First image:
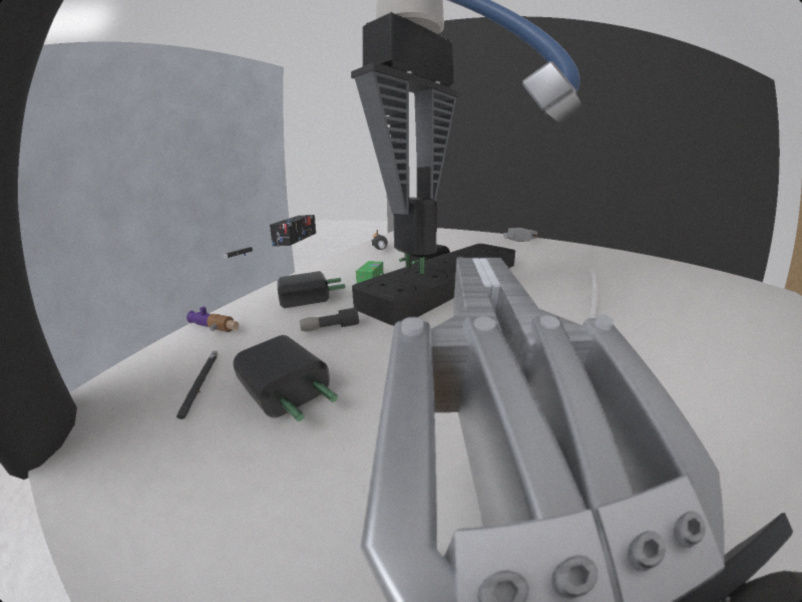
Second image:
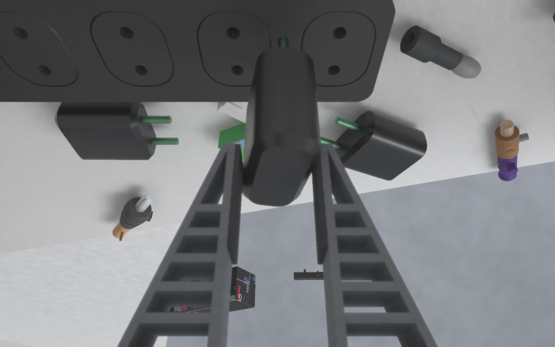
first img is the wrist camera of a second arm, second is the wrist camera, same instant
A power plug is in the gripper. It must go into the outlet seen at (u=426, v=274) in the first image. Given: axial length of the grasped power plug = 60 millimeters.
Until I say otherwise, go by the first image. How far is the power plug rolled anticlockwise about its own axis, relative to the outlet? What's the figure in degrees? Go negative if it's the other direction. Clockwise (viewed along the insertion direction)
-12
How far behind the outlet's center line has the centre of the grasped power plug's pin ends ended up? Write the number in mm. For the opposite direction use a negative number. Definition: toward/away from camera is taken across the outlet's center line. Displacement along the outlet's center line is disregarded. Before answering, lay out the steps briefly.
The first image: tip at (414, 271), outlet at (426, 274)
The second image: tip at (278, 59), outlet at (235, 52)
Let g be the gap along the axis, d the offset away from the first image's camera, and s the offset to the right in the first image
s ≈ -9.9 mm
In the first image it looks 2.5 mm out along the axis: 0.95 g + 0.31 d + 0.01 s = 2.5
In the second image it looks 17.7 mm across the axis (right is positive): -0.65 d - 0.76 s = 17.7
Solving: g = 7.8 mm, d = -15.7 mm
So: -15.7
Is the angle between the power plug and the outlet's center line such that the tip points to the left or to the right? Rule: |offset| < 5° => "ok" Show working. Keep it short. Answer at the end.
Tip at (414, 271)
50 mm back along its center line: (414, 210)
If it were straight, that would be at (414, 210)
The difference has a component of 0.0 px to the right
At about 1.27 px/mm, that's 0.0 / 1.27 = 0.0 mm
Its tail end leans asin(0.0 / 50) = 0° that way
So: ok
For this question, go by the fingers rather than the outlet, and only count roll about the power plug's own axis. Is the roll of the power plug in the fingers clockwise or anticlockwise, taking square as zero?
clockwise
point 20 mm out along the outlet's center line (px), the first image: (426, 252)
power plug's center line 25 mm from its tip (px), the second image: (278, 102)
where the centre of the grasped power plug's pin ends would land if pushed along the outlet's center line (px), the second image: (278, 48)
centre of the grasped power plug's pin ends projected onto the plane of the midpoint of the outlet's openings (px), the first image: (414, 279)
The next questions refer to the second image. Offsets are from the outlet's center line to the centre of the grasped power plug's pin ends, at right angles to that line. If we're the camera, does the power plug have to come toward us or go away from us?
away from us
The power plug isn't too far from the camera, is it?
No, it isn't.
